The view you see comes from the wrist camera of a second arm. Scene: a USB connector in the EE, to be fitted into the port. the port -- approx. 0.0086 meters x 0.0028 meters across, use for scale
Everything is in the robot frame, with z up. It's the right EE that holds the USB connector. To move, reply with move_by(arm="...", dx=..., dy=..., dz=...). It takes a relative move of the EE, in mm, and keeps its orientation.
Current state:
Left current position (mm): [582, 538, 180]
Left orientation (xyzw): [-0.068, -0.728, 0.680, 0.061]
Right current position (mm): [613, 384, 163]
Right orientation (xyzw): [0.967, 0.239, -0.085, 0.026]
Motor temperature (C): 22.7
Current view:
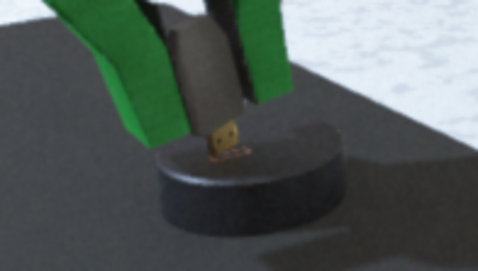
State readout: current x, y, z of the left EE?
[582, 538, 180]
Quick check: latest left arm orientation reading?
[-0.068, -0.728, 0.680, 0.061]
